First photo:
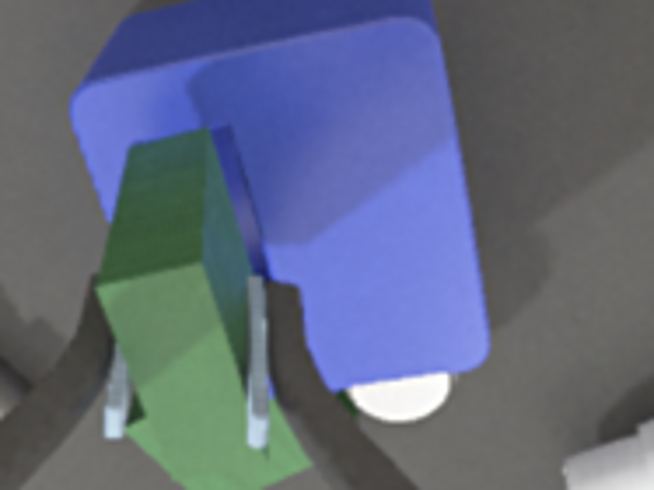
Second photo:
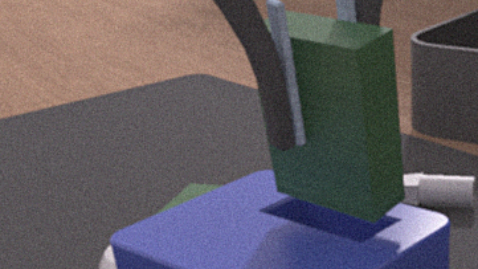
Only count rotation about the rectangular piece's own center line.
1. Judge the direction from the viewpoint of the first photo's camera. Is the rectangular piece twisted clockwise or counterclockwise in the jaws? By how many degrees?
counterclockwise, 19°
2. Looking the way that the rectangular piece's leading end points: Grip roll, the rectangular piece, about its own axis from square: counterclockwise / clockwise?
counterclockwise
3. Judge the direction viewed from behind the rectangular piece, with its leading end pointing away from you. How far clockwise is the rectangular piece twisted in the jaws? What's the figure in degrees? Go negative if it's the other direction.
-19
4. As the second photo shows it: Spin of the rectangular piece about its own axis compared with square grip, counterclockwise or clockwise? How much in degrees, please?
counterclockwise, 19°
